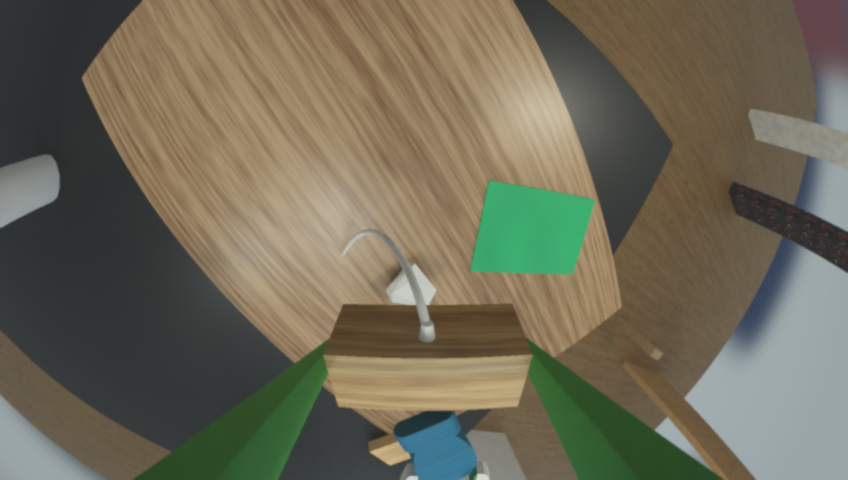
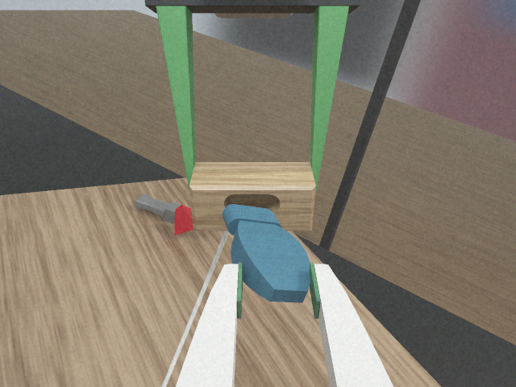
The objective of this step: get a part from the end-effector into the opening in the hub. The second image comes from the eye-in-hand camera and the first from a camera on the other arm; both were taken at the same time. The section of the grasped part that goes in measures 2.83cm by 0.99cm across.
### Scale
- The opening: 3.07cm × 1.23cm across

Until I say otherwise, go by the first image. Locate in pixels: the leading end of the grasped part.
(422, 420)
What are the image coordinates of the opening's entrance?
(427, 392)
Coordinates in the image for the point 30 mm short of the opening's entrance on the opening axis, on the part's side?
(427, 431)
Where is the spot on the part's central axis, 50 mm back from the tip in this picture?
(449, 468)
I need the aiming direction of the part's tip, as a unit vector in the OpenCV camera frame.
[-0.28, -0.88, -0.38]
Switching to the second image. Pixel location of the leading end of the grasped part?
(248, 214)
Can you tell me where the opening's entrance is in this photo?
(252, 204)
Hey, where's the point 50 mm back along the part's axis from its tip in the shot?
(279, 277)
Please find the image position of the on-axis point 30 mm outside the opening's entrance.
(251, 237)
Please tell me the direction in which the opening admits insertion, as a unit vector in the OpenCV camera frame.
[0.00, -0.51, 0.86]
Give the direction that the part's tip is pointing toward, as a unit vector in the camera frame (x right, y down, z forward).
[-0.27, -0.48, 0.83]
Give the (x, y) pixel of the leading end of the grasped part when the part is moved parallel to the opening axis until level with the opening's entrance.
(248, 198)
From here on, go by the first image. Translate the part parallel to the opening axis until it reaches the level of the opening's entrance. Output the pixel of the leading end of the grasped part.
(422, 399)
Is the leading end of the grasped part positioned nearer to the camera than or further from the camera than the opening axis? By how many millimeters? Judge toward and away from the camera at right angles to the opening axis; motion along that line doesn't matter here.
nearer, 3.5 mm
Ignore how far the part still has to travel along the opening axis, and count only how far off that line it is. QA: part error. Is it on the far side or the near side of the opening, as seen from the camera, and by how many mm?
Near side, 3.5 mm
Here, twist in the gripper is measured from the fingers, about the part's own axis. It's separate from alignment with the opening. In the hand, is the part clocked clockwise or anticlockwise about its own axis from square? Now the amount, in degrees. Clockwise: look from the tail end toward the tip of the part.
clockwise, 18.0°
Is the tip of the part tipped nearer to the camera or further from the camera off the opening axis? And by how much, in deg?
further, 1.1°
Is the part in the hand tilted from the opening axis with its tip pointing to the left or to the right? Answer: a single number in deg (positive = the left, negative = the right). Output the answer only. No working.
15.9
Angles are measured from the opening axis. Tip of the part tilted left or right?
Left
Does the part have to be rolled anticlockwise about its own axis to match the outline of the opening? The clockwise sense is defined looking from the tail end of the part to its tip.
yes
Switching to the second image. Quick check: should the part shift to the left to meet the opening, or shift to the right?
It should shift to the right.
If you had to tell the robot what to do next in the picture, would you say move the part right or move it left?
I'd say move it right.
